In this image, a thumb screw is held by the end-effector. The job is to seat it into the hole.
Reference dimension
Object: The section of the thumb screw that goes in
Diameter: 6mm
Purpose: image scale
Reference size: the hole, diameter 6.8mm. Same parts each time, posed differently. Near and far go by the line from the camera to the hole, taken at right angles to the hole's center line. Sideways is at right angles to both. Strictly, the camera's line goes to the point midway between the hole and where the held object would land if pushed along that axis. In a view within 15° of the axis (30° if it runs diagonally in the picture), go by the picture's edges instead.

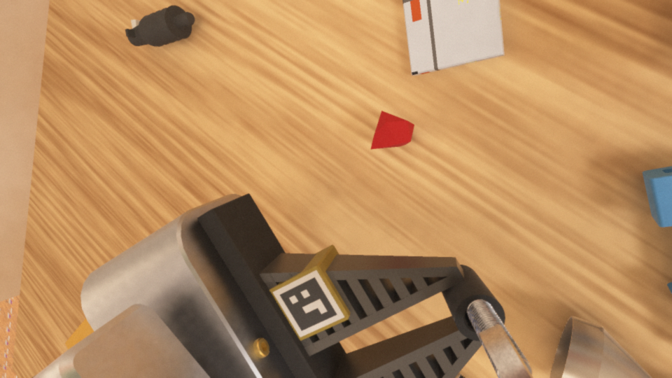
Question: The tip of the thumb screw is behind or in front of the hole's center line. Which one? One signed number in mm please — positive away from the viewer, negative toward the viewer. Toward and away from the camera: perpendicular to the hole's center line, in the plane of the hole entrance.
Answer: -2
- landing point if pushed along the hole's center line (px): (479, 310)
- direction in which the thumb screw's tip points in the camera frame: [0.12, -0.13, 0.98]

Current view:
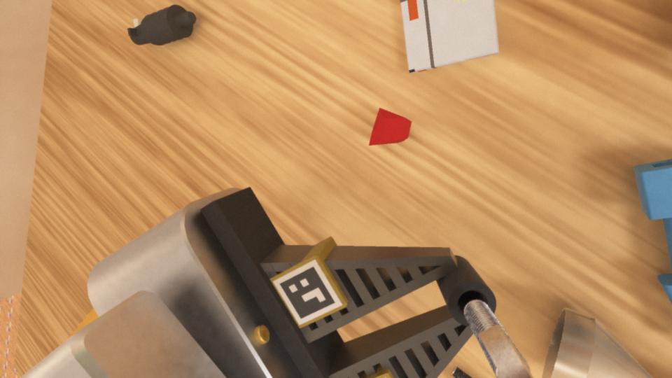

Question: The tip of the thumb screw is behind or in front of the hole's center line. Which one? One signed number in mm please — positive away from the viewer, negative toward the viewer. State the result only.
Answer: 0

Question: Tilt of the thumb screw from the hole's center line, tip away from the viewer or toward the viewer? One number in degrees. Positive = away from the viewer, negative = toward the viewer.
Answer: 0
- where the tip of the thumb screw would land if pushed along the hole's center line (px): (472, 304)
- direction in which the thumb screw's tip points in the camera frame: [0.10, -0.12, 0.99]

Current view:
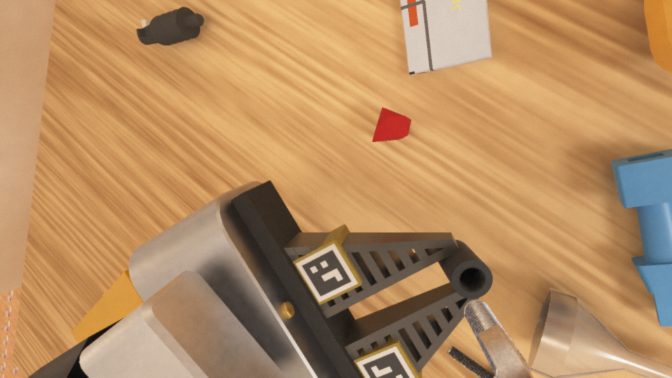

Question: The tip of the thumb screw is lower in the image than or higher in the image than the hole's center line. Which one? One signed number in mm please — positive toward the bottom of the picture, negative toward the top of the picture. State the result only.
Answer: 0

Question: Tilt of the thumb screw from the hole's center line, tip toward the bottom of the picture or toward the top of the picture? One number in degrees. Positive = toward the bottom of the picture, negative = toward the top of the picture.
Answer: +1
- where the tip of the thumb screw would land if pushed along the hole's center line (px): (456, 280)
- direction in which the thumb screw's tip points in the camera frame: [0.10, -0.12, 0.99]

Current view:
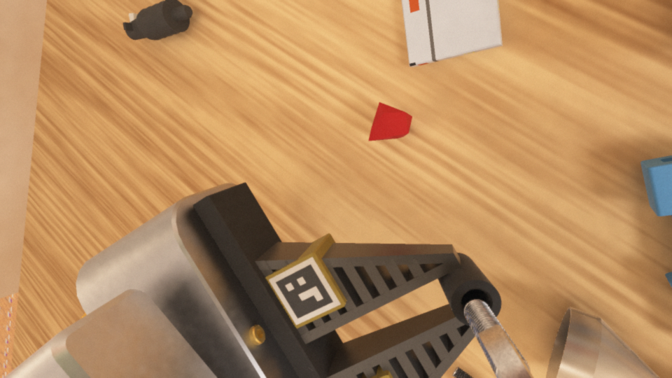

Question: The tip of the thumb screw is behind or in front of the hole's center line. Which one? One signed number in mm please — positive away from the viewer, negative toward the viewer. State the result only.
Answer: +2

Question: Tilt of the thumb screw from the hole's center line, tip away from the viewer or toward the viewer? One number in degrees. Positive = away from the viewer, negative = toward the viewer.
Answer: 0
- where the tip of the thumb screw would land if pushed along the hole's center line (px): (476, 310)
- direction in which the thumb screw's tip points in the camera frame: [0.10, -0.13, 0.99]

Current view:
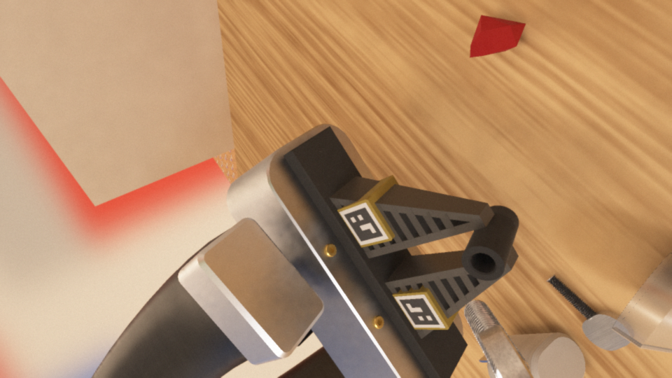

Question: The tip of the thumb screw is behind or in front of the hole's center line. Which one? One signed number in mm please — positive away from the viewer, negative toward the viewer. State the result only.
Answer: -2

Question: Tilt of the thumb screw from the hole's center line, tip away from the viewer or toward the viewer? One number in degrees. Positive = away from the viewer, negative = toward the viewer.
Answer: +28
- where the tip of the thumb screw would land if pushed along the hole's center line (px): (494, 262)
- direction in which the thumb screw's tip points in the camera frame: [0.10, -0.12, 0.99]

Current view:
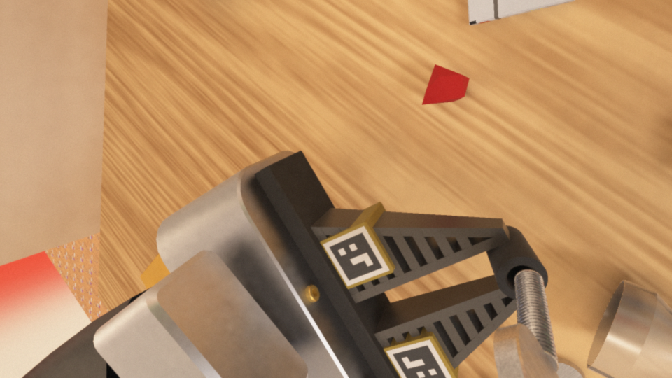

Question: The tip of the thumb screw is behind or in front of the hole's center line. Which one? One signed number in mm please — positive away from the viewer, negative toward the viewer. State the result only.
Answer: -3

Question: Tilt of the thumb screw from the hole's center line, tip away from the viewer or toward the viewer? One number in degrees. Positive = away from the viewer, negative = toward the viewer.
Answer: -3
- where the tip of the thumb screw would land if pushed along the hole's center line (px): (521, 266)
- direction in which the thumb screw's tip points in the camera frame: [0.35, -0.37, 0.86]

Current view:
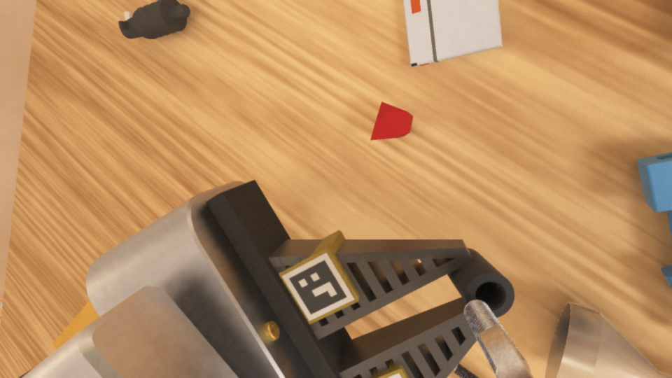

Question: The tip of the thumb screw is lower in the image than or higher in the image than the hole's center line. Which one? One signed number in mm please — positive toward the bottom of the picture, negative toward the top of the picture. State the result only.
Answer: +3

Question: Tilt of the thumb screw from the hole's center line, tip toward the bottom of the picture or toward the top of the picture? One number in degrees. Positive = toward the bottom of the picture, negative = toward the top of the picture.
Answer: 0
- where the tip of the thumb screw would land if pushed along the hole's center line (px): (473, 306)
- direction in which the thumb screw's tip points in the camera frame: [0.10, -0.12, 0.99]

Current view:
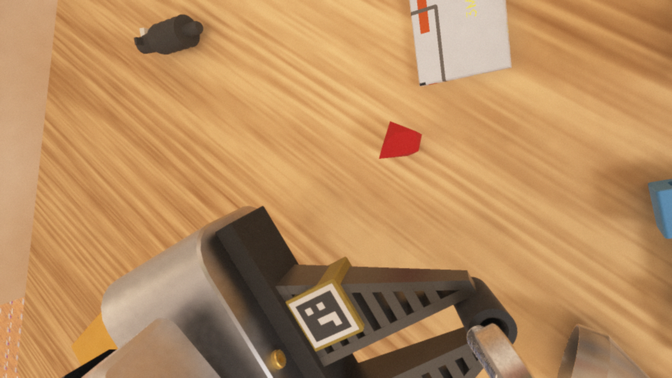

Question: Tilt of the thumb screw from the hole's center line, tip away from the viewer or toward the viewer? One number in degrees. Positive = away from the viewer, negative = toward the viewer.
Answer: +10
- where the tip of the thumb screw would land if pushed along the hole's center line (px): (475, 332)
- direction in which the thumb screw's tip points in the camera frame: [0.13, 0.06, 0.99]
